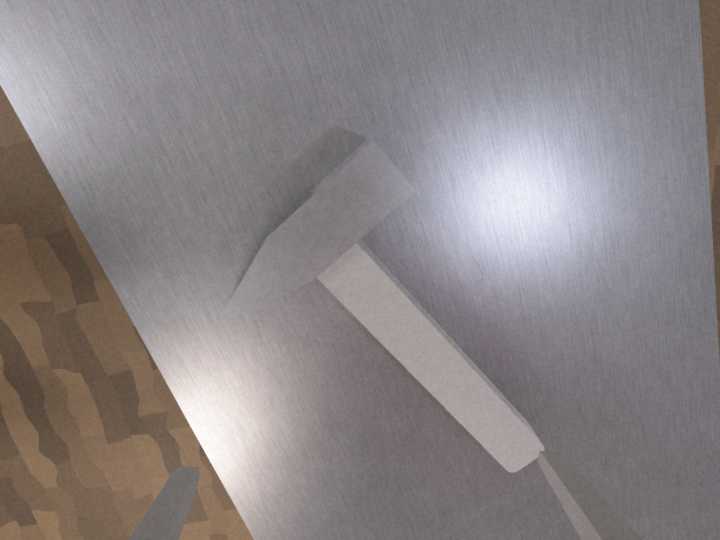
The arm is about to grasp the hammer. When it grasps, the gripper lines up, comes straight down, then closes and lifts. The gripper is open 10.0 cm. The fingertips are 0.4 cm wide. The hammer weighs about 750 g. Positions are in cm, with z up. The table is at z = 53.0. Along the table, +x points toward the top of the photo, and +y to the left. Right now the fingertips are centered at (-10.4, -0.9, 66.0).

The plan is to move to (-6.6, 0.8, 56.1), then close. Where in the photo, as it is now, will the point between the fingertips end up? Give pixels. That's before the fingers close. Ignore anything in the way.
(319, 247)

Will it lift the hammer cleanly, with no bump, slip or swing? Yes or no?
No

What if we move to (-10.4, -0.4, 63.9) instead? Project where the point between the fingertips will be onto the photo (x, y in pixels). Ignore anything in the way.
(352, 418)

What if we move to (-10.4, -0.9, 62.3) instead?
(364, 391)

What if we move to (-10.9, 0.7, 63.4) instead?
(320, 419)

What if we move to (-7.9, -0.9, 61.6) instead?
(362, 320)

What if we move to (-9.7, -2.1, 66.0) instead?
(412, 441)

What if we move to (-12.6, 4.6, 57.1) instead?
(246, 371)

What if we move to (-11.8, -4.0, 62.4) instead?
(443, 418)

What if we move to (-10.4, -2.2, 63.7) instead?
(401, 412)
